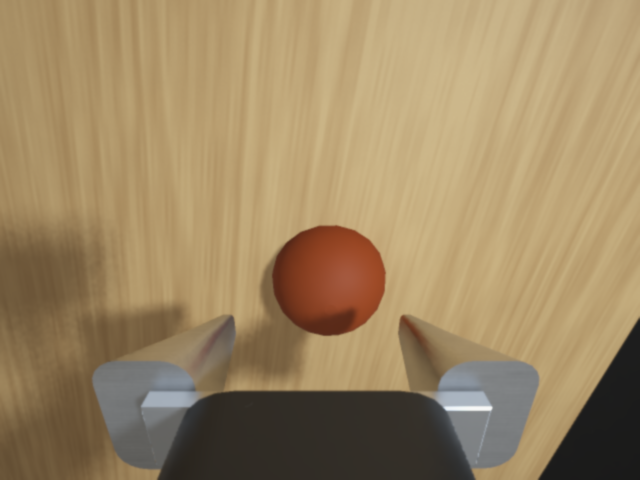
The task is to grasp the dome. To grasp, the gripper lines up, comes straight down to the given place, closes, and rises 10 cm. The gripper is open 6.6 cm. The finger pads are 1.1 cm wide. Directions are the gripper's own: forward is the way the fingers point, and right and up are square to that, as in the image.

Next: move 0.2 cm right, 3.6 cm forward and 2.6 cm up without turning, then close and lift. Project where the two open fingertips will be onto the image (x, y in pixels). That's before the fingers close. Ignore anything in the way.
(250, 232) and (390, 232)

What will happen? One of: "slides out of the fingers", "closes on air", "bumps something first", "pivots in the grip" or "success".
closes on air

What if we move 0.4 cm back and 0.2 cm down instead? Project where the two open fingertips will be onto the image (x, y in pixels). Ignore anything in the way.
(233, 335) and (400, 335)

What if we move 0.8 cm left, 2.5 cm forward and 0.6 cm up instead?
(228, 282) and (370, 282)
